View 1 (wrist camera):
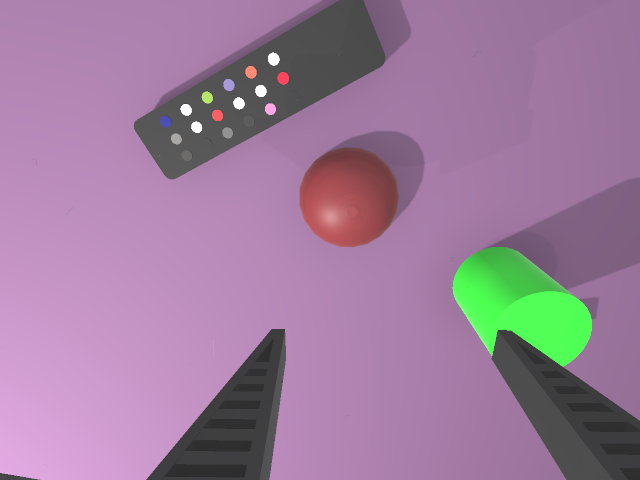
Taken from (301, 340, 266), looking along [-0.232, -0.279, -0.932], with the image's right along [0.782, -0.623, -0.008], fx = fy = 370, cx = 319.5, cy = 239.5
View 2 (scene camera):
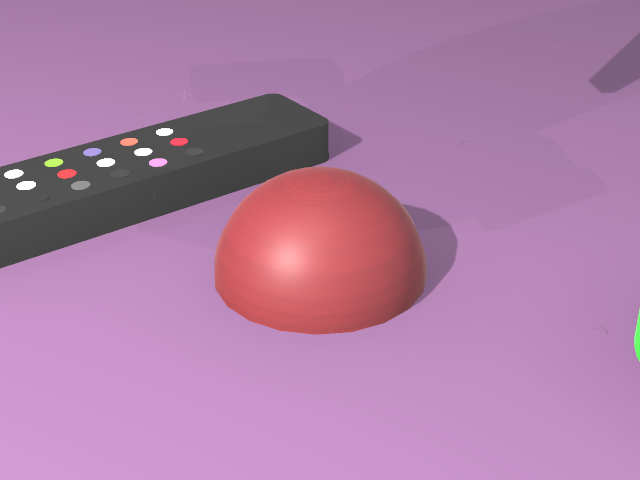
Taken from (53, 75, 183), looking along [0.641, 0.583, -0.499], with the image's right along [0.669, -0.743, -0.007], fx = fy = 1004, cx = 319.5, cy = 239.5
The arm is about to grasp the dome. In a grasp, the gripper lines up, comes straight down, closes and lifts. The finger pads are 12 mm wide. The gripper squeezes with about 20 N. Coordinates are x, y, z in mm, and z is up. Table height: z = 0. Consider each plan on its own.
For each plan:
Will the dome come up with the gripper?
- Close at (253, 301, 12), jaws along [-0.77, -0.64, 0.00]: No.
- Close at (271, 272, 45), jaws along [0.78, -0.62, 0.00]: No.
